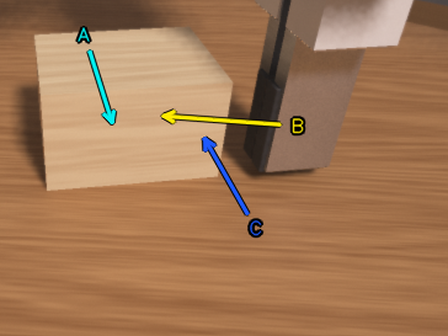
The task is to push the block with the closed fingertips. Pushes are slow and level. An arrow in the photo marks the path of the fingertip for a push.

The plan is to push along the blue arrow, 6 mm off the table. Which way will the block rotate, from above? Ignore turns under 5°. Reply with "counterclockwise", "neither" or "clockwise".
counterclockwise
